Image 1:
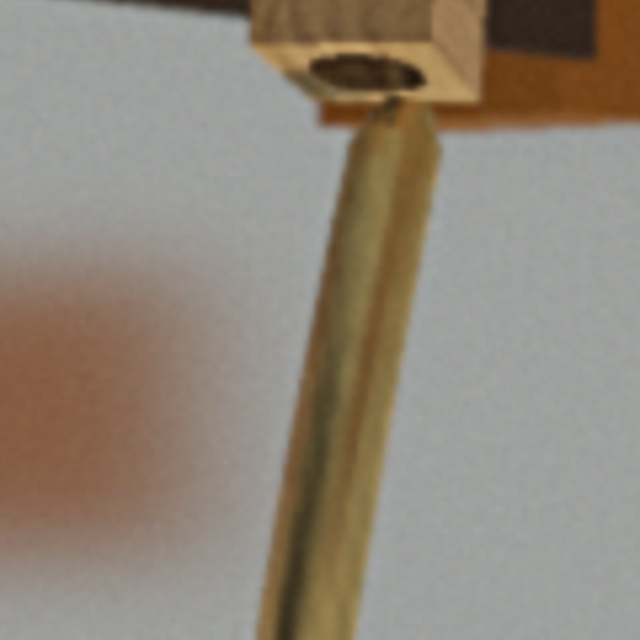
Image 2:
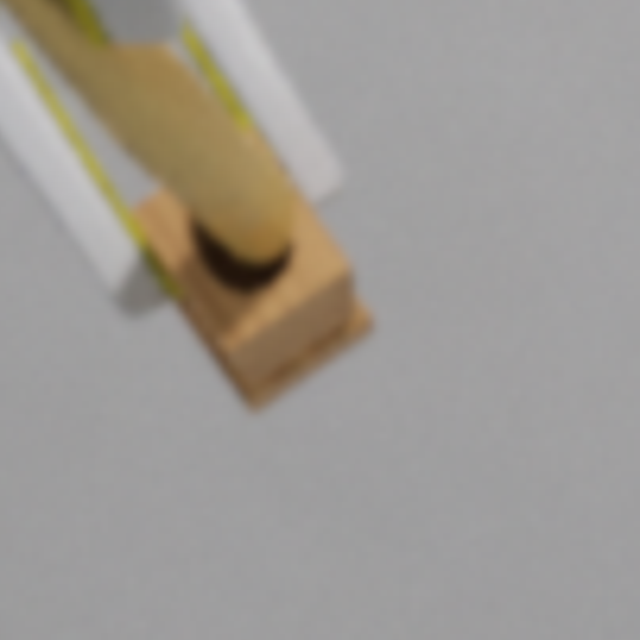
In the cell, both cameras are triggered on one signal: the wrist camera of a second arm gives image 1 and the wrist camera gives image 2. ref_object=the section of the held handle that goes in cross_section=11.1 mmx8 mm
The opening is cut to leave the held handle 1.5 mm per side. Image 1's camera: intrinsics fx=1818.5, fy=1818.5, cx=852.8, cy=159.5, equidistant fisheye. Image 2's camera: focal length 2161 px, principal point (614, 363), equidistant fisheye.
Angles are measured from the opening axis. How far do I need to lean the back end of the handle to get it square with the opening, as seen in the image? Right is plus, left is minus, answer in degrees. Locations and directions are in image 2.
10°

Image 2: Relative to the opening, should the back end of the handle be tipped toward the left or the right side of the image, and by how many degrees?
Toward the right side, 10 degrees

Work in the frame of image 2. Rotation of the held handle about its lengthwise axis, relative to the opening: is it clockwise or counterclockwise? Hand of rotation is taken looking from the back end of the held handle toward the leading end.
Clockwise

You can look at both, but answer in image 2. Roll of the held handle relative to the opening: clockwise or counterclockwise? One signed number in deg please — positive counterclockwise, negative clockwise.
-38

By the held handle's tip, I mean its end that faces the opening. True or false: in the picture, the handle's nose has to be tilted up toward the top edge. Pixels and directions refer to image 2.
True

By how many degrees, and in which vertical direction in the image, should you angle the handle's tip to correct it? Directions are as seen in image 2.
2° up

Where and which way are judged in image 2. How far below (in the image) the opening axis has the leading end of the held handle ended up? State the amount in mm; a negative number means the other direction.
-1.3
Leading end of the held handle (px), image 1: (403, 107)
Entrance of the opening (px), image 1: (368, 74)
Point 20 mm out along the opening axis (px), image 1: (357, 278)
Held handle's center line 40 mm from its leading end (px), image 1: (324, 515)
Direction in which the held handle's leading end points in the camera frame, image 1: [0.12, -0.94, 0.33]
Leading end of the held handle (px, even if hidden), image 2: (267, 222)
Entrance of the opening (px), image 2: (240, 237)
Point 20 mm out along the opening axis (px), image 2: (227, 202)
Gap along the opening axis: 3.2 mm
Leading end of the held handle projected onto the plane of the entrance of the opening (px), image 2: (268, 227)
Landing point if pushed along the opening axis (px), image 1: (405, 76)

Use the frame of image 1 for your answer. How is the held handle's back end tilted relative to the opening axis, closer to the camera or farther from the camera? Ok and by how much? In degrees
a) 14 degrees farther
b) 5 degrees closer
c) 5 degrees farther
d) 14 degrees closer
b

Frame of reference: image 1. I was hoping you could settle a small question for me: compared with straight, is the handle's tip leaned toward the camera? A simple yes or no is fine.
No
